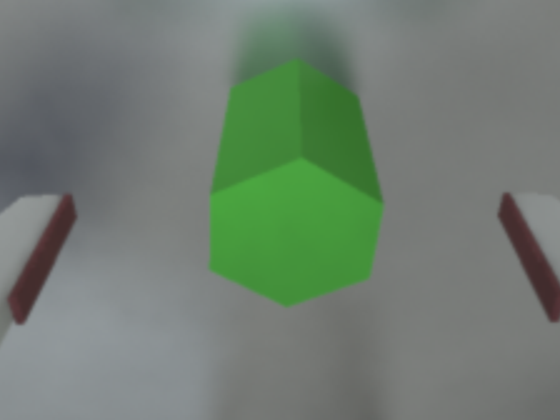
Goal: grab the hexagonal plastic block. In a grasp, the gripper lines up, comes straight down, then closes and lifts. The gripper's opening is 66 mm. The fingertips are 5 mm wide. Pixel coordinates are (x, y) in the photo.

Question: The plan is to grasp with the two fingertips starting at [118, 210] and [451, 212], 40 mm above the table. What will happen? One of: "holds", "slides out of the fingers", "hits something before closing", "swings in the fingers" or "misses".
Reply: holds
